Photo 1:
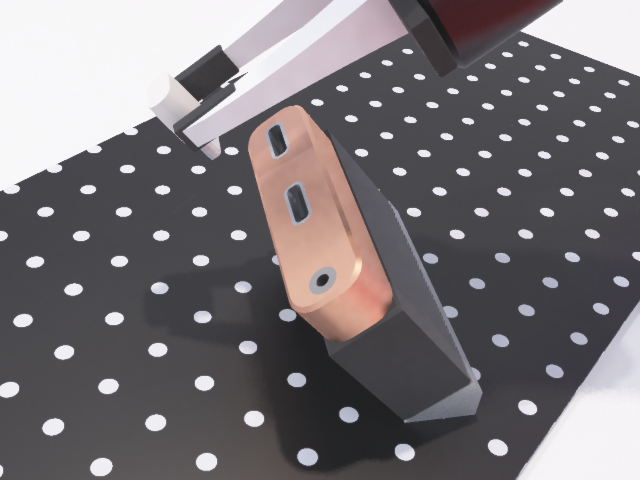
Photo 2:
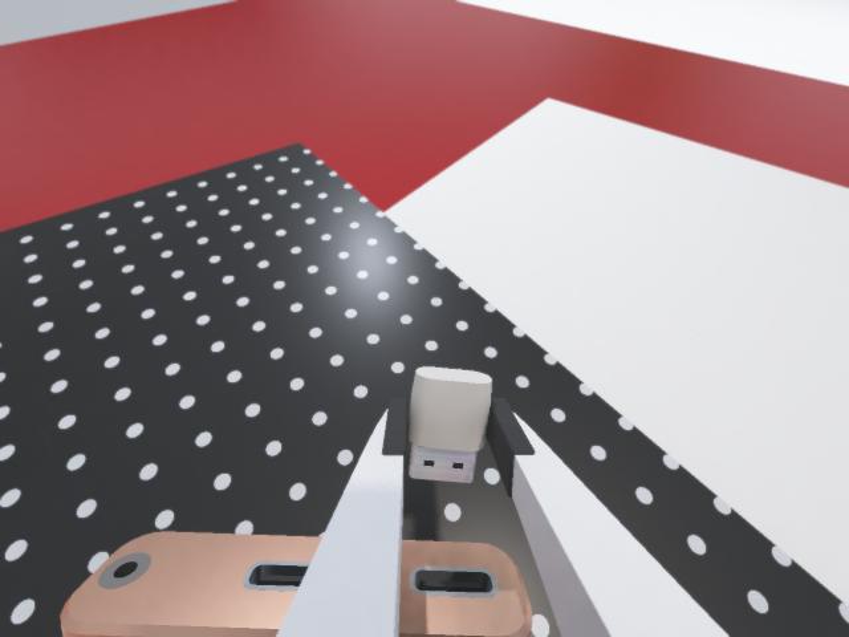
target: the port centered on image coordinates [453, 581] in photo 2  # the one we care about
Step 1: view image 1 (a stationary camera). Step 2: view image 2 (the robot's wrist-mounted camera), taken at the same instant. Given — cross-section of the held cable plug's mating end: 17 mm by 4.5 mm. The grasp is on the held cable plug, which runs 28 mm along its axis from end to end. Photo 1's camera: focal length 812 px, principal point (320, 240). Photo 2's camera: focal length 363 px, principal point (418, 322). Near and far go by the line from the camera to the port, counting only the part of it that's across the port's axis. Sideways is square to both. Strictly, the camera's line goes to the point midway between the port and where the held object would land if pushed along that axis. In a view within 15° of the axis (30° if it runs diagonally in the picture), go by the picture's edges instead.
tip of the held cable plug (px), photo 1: (214, 145)
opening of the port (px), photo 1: (277, 140)
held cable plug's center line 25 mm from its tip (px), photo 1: (164, 96)
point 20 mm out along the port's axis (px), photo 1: (243, 103)
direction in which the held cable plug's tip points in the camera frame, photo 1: [0.58, 0.58, 0.57]
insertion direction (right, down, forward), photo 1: [0.54, 0.55, 0.63]
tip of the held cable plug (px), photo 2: (440, 476)
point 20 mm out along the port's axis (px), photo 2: (458, 504)
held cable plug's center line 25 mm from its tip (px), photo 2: (452, 386)
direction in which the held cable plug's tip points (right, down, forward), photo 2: [-0.11, 0.98, 0.18]
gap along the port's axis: 14.9 mm
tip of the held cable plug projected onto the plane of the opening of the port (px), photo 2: (437, 524)
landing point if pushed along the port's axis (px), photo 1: (240, 171)

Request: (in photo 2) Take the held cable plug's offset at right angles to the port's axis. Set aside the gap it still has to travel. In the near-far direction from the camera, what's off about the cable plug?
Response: It's too far from the camera.

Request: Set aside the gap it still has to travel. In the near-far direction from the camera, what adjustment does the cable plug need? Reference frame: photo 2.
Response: Move it nearer the camera.

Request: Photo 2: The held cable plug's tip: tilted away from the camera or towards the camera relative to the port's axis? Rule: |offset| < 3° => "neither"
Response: neither

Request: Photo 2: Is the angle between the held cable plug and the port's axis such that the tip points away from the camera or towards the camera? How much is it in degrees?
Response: towards, 2°

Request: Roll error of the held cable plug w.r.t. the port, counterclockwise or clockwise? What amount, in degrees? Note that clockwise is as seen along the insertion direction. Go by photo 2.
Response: counterclockwise, 1°

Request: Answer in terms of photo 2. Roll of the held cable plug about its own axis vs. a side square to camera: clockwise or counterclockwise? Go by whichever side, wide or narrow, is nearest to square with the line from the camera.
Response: counterclockwise

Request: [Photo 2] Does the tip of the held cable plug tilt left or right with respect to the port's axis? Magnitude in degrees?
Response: left, 3°

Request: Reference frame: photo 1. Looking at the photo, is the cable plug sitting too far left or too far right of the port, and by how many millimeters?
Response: Too far left, 17.1 mm
